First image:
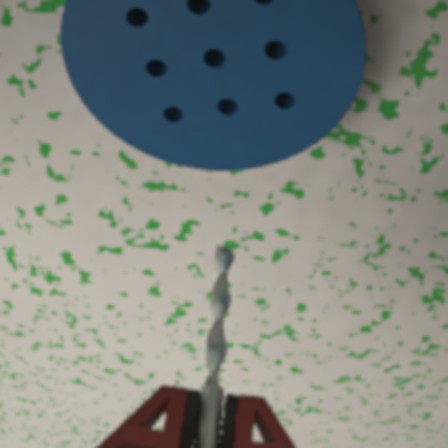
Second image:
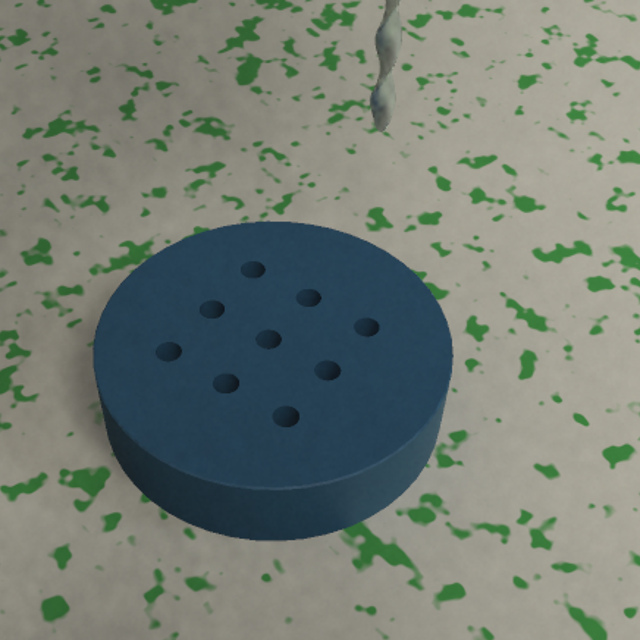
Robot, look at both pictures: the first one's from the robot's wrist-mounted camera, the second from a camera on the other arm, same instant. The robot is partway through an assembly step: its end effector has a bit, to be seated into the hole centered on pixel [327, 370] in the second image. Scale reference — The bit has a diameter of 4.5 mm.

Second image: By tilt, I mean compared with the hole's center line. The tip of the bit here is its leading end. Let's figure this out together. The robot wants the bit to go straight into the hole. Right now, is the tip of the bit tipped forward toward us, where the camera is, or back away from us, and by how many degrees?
Forward toward us, 2 degrees.
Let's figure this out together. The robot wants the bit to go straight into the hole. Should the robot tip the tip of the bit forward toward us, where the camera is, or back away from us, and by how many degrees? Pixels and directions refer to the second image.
Back away from us, 2 degrees.
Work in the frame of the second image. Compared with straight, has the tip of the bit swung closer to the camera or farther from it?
closer
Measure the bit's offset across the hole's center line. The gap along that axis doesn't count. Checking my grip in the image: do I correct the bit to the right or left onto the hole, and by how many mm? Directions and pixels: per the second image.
Left, 6 mm
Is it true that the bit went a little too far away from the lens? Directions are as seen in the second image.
Yes
